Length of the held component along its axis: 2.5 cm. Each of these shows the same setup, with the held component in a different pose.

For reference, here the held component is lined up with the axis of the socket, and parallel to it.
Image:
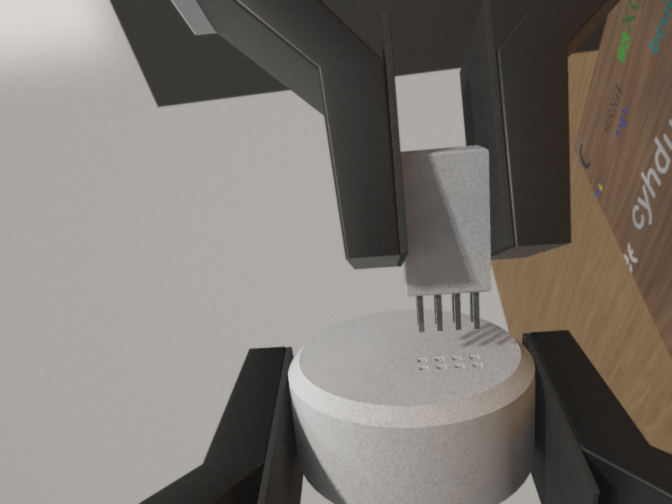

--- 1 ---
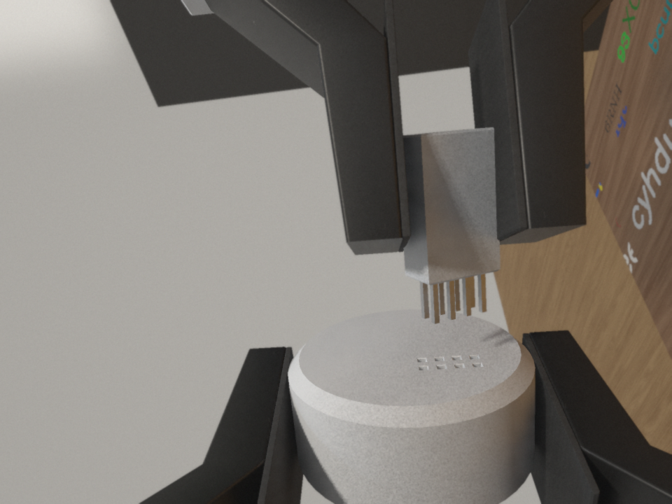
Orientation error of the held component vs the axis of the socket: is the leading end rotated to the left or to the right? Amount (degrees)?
0°
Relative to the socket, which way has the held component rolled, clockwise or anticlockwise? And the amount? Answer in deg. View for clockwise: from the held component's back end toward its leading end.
Anticlockwise, 26°
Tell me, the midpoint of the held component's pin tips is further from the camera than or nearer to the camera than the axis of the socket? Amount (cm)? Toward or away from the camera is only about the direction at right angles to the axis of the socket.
Nearer, 0.17 cm
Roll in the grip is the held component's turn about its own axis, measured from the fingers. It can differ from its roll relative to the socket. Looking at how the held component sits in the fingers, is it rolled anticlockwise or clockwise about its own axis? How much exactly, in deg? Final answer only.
Anticlockwise, 26°
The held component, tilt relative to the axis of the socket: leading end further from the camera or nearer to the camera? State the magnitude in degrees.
Nearer, 3°
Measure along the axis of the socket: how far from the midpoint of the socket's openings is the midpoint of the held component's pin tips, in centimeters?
0.81 cm

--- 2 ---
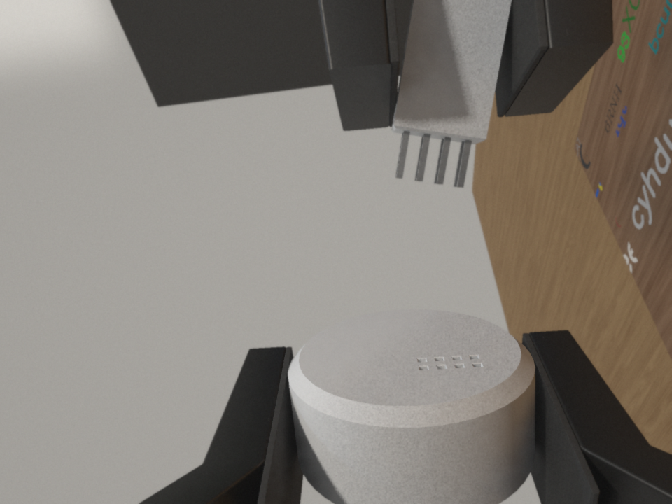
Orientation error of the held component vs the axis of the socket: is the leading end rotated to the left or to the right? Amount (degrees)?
Left, 12°
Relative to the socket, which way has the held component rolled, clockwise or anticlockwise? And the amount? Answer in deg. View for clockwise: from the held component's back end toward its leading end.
0°
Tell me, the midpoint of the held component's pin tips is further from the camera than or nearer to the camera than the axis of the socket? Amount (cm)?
Nearer, 0.37 cm
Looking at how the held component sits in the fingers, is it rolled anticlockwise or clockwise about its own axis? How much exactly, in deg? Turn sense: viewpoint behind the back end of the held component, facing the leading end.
Anticlockwise, 1°
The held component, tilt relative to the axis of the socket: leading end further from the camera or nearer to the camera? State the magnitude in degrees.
Nearer, 9°
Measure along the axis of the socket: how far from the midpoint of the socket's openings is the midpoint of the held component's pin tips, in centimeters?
2.68 cm

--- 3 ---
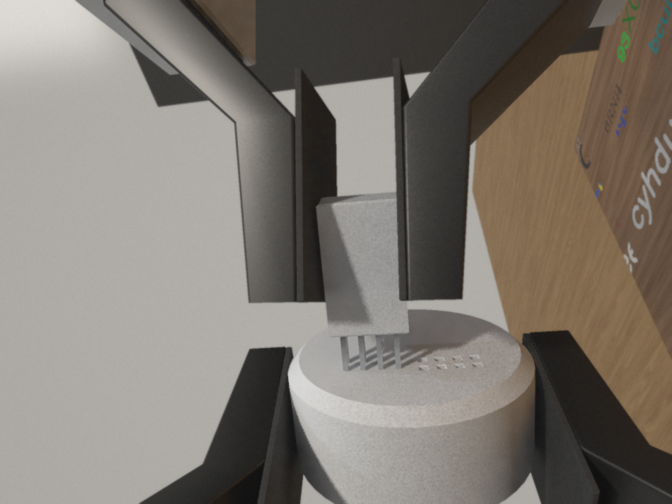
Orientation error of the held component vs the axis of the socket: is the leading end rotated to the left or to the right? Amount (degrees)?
0°
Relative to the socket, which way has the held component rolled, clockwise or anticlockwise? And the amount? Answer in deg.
Clockwise, 1°
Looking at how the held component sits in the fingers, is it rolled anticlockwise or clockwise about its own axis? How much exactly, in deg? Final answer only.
Anticlockwise, 7°
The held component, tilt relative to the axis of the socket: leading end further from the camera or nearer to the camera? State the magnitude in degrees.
0°
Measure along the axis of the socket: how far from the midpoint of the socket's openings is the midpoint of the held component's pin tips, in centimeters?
0.01 cm

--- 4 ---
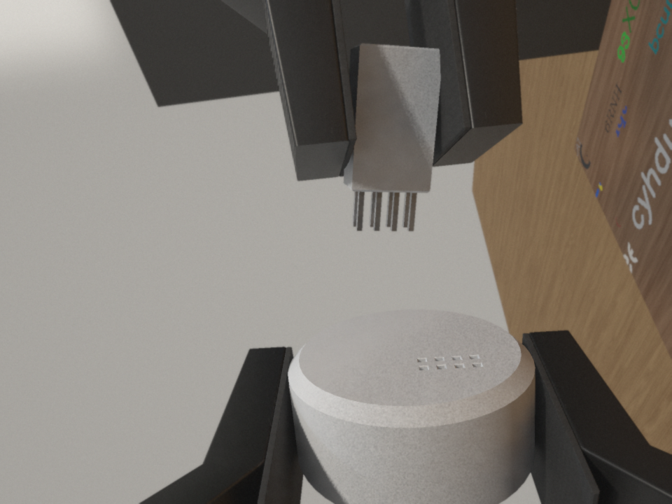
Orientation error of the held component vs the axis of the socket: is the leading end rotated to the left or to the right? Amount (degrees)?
Left, 8°
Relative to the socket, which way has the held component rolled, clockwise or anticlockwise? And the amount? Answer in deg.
Anticlockwise, 13°
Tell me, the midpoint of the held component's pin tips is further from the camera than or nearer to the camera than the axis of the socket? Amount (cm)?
Further, 0.42 cm
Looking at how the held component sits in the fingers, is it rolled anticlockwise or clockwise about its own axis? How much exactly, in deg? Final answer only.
Anticlockwise, 5°
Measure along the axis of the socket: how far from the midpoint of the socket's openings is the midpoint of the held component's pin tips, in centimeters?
1.95 cm

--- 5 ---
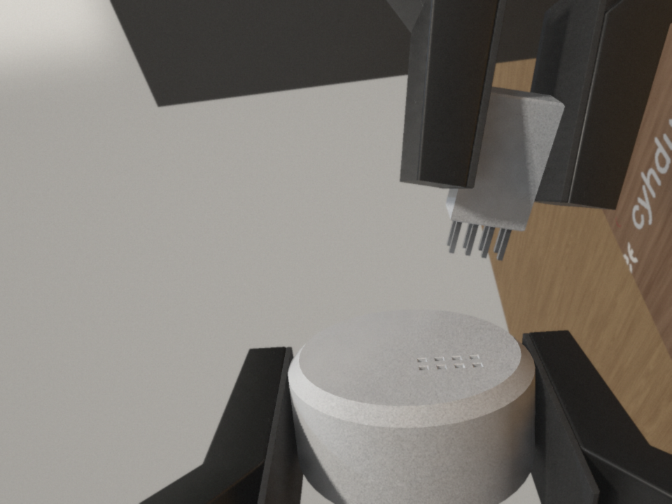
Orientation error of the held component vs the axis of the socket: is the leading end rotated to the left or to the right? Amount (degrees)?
Left, 15°
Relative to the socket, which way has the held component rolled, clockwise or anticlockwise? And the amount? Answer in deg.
0°
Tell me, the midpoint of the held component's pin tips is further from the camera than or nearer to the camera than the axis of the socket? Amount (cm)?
Further, 1.22 cm
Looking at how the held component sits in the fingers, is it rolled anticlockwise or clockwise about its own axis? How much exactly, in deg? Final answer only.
0°
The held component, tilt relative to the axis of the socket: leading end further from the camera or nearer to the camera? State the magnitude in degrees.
Further, 10°
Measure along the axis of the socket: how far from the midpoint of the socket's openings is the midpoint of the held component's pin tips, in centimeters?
1.31 cm

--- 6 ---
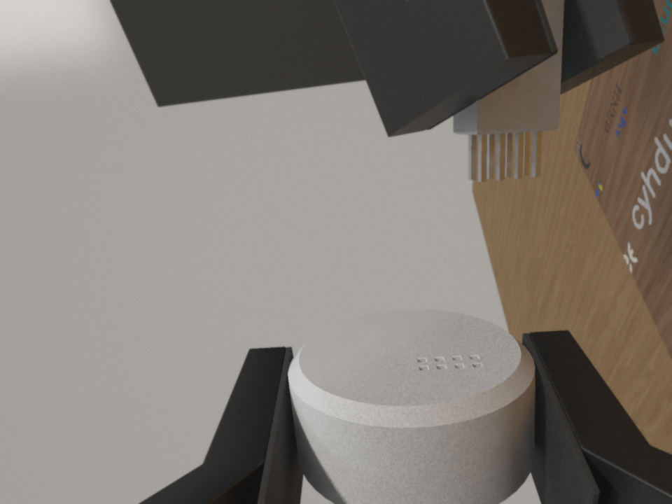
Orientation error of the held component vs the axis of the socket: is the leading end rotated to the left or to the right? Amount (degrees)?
Left, 2°
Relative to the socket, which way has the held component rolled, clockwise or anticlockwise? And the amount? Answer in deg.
Anticlockwise, 18°
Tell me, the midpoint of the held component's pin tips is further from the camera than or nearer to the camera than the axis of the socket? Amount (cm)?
Nearer, 0.08 cm
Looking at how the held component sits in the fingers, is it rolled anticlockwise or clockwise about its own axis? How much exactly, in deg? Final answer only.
Clockwise, 18°
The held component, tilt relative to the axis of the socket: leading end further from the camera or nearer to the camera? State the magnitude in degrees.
Nearer, 2°
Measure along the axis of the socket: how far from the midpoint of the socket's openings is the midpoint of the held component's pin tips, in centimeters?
2.64 cm

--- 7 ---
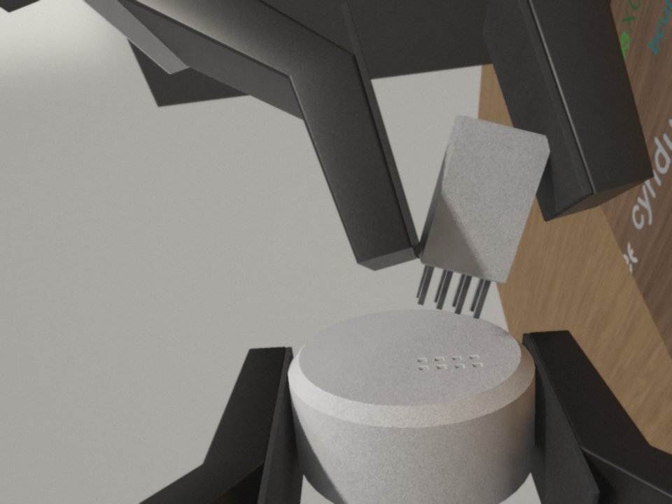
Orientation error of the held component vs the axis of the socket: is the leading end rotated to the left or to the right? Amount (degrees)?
Left, 18°
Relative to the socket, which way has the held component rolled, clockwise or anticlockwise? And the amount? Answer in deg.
0°
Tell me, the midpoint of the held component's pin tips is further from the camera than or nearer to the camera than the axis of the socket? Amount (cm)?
Nearer, 0.27 cm
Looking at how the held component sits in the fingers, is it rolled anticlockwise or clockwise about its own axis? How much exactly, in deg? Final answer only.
0°
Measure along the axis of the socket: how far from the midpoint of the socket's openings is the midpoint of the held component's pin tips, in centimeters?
0.95 cm
